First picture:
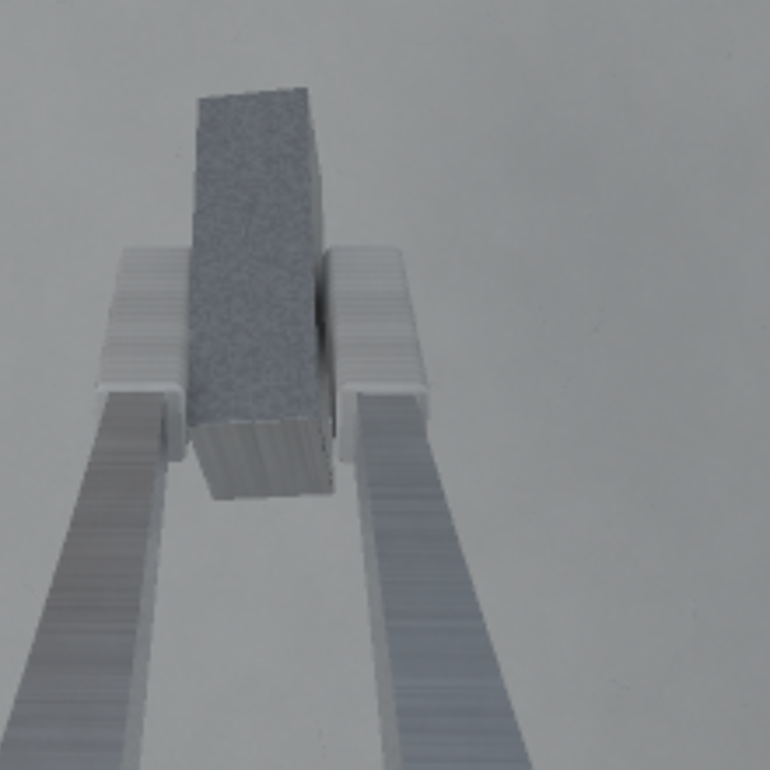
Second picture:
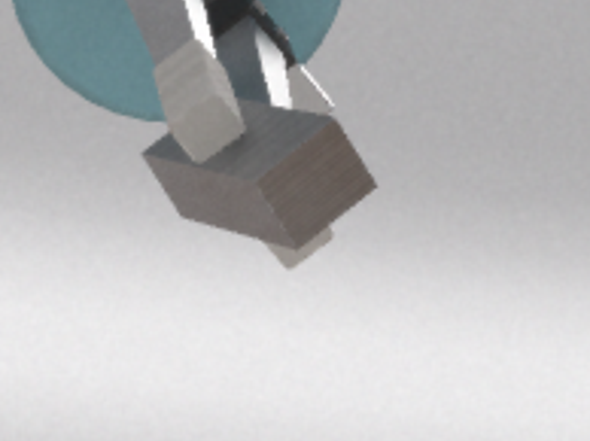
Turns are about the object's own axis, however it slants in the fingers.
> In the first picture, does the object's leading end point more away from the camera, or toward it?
away
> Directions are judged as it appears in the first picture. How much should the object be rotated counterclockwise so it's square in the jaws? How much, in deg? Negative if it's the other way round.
-7.8
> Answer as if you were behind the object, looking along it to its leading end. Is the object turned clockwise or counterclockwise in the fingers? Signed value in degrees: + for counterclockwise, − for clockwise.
7.8
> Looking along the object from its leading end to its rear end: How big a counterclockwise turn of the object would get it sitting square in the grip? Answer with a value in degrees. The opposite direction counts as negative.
7.8
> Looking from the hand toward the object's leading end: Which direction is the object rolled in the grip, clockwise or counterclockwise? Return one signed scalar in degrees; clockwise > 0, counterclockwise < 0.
-7.8
